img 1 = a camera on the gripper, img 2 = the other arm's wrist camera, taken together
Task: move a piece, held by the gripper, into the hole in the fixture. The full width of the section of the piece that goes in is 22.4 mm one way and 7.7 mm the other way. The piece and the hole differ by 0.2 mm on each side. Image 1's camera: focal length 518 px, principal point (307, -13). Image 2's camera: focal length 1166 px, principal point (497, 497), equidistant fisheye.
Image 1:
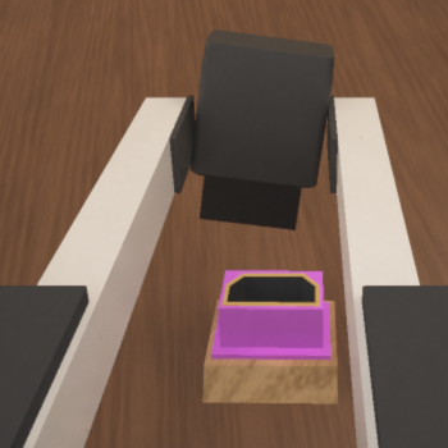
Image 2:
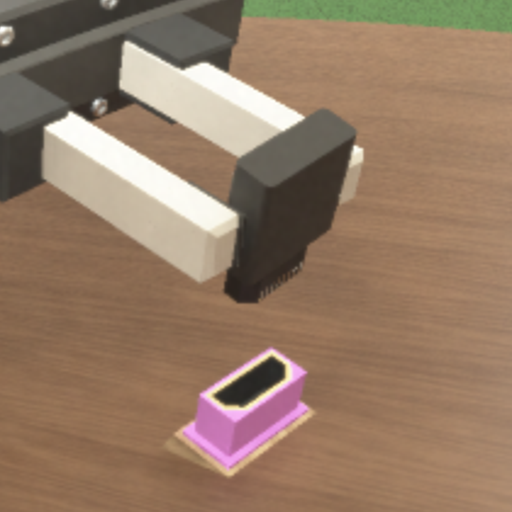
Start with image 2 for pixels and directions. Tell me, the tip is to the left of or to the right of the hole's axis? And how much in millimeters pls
Left, 2.0 mm
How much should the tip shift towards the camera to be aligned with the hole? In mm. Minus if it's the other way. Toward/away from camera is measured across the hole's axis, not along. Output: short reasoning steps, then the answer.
Image 2: tip at (267, 278), hole at (254, 383)
Image 1: tip at (249, 215), hole at (272, 289)
Let g be the gap along the axis, d the offset away from image 2's camera, and s the offset to the right in image 2
s ≈ -2.0 mm
In image 2 it looks 25.0 mm out along the axis: 0.72 g + 0.69 d = 25.0
In image 1 it looks 15.6 mm out along the axis: 0.69 g - 0.35 d + 0.63 s = 15.6
Solving: g = 28.0 mm, d = 7.0 mm
So: +7.0
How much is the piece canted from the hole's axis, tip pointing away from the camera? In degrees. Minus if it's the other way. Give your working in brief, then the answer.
If it were straight, the piece would be seen about 52° from end-on
It's seen about 42° from end-on
Its back end leans 52 - 42 = 10° nearer to the camera, so its tip points further from the camera
So: +10
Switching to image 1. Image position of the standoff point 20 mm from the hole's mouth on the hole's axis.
(270, 226)
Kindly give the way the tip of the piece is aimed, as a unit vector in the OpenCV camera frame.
[-0.14, 0.98, 0.17]
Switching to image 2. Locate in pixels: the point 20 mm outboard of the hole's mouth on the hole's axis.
(266, 323)
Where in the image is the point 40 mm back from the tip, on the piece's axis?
(296, 155)
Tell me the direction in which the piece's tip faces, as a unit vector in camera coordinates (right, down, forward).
[-0.30, 0.50, 0.81]
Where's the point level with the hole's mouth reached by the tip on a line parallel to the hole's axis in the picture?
(250, 363)
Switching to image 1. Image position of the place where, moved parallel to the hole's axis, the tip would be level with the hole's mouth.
(252, 307)
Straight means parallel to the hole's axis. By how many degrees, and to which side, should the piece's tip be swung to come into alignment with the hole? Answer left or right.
8 degrees, right
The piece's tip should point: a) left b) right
b
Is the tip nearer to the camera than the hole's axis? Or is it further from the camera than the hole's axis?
Nearer
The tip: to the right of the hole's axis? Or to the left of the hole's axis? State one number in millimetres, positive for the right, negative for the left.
-5.3
